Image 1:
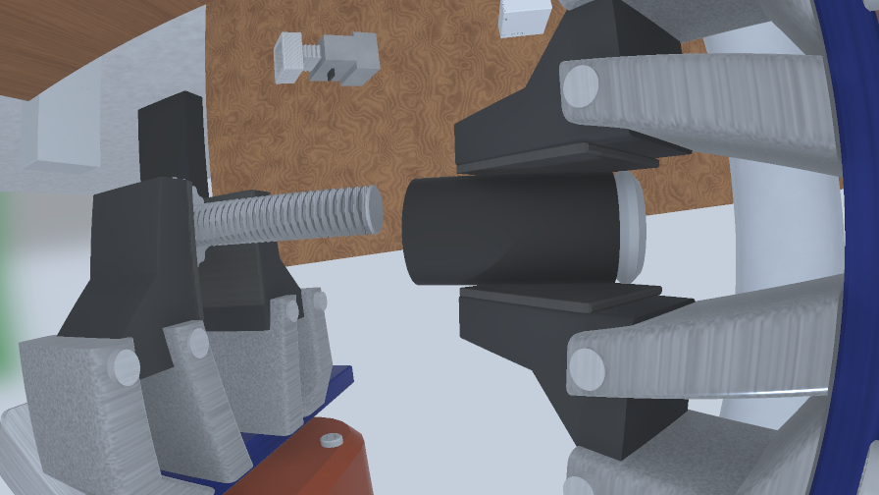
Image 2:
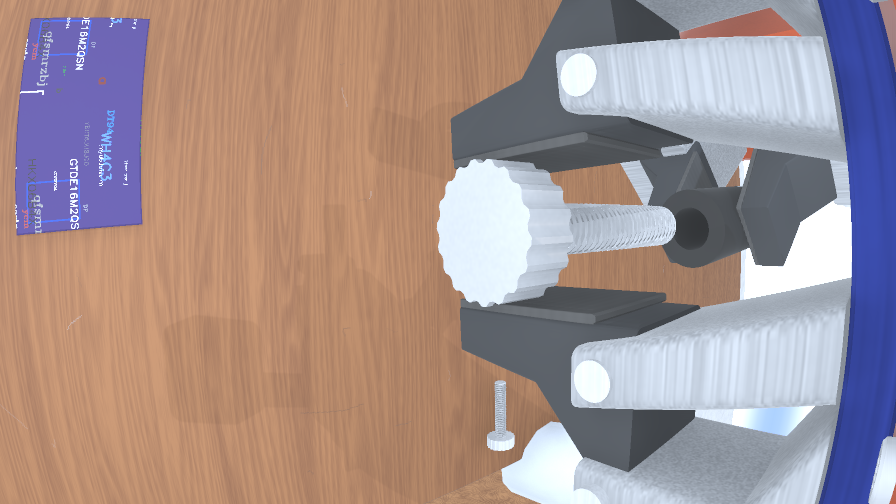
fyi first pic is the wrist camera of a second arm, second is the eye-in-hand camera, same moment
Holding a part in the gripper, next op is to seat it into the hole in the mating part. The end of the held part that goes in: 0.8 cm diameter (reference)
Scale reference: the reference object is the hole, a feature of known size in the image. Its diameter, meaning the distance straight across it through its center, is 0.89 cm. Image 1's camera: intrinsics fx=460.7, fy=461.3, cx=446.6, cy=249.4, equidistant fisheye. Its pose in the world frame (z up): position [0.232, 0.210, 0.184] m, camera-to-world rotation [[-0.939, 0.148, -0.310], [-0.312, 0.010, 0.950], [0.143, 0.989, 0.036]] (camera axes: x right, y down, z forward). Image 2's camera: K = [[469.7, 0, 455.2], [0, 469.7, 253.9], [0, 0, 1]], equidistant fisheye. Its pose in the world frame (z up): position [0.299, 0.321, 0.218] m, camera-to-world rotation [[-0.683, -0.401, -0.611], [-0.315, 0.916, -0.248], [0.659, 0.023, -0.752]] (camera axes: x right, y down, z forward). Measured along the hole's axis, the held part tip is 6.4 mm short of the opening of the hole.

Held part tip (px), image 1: (376, 209)
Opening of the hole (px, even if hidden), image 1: (418, 231)
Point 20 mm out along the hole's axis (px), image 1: (306, 235)
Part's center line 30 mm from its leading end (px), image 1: (220, 223)
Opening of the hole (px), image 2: (690, 228)
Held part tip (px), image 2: (660, 225)
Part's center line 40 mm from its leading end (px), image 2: (520, 230)
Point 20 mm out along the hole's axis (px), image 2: (640, 240)
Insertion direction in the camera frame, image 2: [0.82, -0.14, 0.56]
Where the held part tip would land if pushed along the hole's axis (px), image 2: (674, 222)
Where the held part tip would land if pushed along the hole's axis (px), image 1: (415, 207)
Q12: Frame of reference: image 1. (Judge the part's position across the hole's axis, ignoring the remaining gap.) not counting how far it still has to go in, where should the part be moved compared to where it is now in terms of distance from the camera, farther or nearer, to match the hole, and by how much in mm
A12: farther, 1.3 mm
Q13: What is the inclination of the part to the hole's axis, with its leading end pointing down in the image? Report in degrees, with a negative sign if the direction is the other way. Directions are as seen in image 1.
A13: -1.7
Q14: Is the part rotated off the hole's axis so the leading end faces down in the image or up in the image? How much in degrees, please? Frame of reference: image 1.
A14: Up, 1.7 degrees
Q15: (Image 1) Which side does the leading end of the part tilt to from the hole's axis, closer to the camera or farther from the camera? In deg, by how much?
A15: Farther, 4.3 degrees
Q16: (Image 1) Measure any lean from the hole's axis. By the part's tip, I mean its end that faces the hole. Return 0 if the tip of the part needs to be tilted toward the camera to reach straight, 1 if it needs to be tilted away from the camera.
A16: 0
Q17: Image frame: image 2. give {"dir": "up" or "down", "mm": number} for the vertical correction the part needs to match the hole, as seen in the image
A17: {"dir": "down", "mm": 1.9}
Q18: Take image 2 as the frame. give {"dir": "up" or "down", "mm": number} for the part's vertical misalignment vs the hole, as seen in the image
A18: {"dir": "up", "mm": 1.9}
